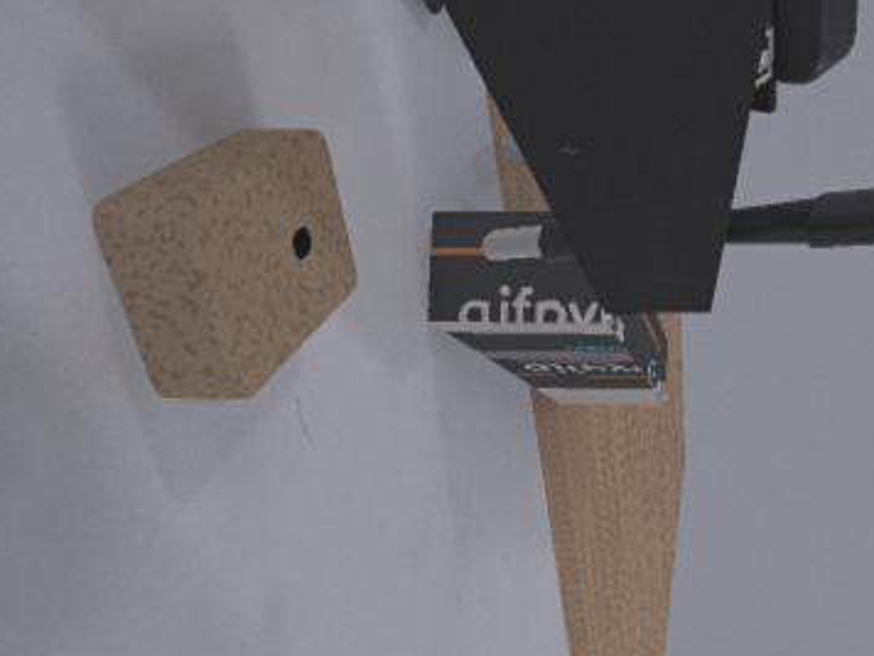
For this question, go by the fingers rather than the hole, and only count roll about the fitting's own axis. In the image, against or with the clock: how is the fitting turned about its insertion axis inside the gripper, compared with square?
with the clock
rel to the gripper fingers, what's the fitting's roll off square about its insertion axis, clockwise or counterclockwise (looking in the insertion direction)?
clockwise
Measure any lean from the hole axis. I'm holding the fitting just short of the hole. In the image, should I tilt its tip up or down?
Up
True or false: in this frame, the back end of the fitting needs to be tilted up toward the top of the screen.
False
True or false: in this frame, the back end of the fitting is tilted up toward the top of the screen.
True
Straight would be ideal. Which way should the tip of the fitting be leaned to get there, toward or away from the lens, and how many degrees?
Toward the lens, 20°
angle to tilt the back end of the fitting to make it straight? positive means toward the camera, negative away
-20°
